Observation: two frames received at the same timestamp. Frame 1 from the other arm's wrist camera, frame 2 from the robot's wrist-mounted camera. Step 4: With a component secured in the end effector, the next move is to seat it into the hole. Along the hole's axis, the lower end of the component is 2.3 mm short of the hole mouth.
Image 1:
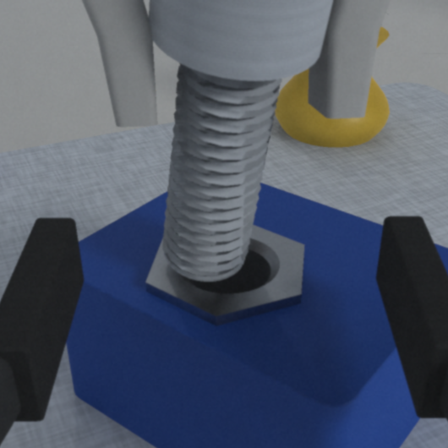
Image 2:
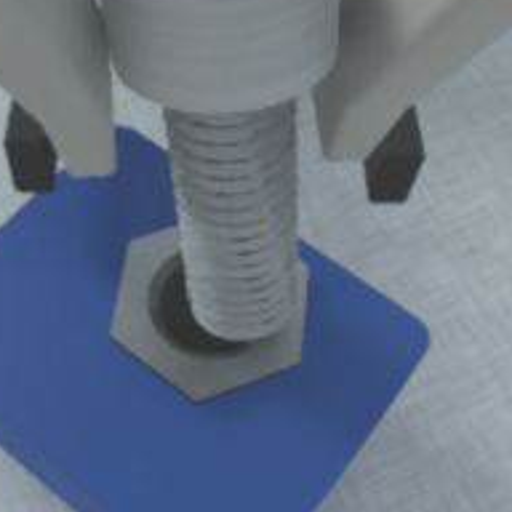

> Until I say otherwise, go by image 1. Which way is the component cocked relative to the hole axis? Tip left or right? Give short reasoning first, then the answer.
Tip at (204, 252)
50 mm back along its center line: (231, 63)
If it were straight, that would be at (199, 39)
The difference has a component of 31.5 px right
At about 5.27 px/mm, that's 31.5 / 5.27 = 6.0 mm
Its top leans asin(6.0 / 50) = 7° that way, so its tip points left
=> Left

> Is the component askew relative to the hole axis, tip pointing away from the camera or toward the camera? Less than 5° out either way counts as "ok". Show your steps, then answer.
If it were straight, the component would be seen about 56° from end-on
It's seen about 45° from end-on
Its top leans 56 - 45 = 11° toward the camera, so its tip points away from the camera
=> Away

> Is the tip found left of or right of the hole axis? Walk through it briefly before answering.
Tip at (204, 252), hole at (228, 262)
Gap along the axis ≈ 2.3 mm
Pushed straight in, it lands at (204, 260)
Its miss has a component of 23.8 px left
Scale that way ≈ 4.25 px/mm
Offset = 23.8 / 4.25 = 5.6 mm
=> Left
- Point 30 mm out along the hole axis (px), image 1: (228, 145)
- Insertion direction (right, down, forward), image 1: [-0.01, 0.84, 0.54]
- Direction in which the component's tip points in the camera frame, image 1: [-0.13, 0.71, 0.69]
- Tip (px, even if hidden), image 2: (243, 299)
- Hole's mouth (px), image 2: (212, 300)
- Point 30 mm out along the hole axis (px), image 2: (222, 213)
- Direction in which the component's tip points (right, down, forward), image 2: [0.14, 0.70, 0.70]
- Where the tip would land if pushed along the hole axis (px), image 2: (242, 305)

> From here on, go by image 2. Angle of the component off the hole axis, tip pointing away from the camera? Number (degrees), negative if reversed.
-11

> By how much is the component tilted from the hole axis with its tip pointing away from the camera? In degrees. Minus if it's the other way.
-11
